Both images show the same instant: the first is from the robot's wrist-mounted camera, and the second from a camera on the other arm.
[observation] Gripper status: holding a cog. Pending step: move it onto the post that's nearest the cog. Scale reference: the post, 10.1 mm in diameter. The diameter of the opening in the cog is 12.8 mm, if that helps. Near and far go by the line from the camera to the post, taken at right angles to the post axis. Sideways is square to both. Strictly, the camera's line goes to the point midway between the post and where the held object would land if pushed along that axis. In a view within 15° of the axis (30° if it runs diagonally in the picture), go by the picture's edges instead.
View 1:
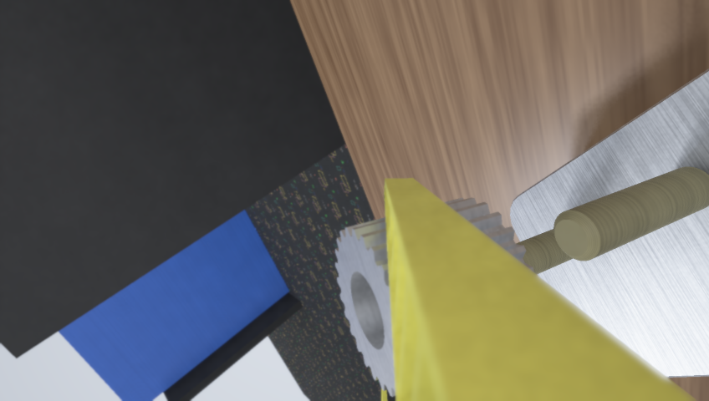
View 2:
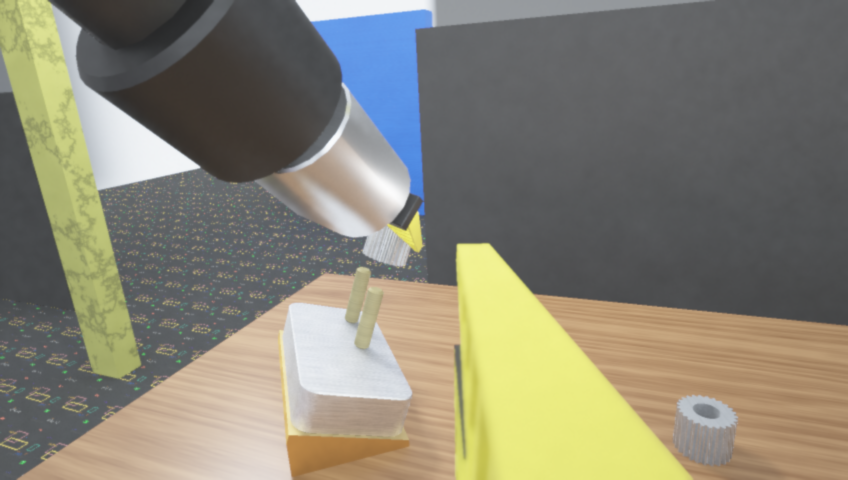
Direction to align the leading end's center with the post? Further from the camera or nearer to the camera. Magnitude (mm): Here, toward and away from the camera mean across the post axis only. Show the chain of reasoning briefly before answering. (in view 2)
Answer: View 2: leading end at (384, 258), post at (376, 289)
View 1: leading end at (480, 271), post at (570, 237)
Let g be the gap along the axis, d the offset away from view 2's camera, and s the offset to the right in view 2
s ≈ -0.5 mm
In view 2 it looks 19.5 mm out along the axis: 0.95 g + 0.31 d = 19.5
In view 1 it looks 15.9 mm out along the axis: 0.7 g + 0.69 d - 0.2 s = 15.9
Solving: g = 19.5 mm, d = 3.1 mm
Answer: Nearer, 3.1 mm
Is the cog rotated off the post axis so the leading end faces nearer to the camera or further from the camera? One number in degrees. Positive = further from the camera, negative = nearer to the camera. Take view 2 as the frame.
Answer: -2
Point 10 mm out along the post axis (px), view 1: (532, 253)
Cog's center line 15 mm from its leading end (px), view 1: (407, 296)
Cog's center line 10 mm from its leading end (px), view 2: (388, 243)
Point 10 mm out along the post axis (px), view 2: (380, 274)
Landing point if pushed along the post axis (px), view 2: (376, 287)
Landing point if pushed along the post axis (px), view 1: (557, 240)
